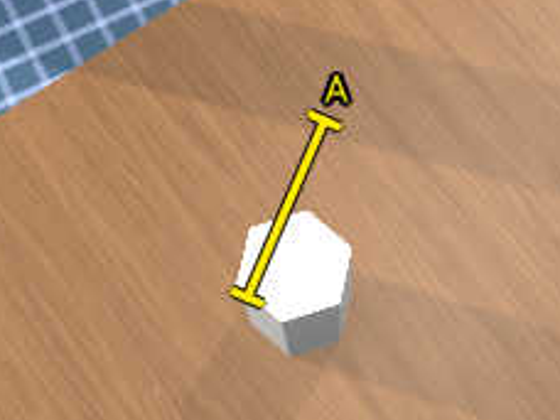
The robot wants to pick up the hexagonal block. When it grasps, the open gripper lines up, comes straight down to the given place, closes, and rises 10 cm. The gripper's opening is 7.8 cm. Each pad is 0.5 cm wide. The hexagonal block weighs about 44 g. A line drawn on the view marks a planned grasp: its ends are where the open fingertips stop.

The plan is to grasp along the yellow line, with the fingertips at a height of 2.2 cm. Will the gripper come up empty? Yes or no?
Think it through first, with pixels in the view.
Open fingertips: (247, 297) and (324, 120)
Way in: a finger hits the hexagonal block at (238, 277).
Answer: Yes
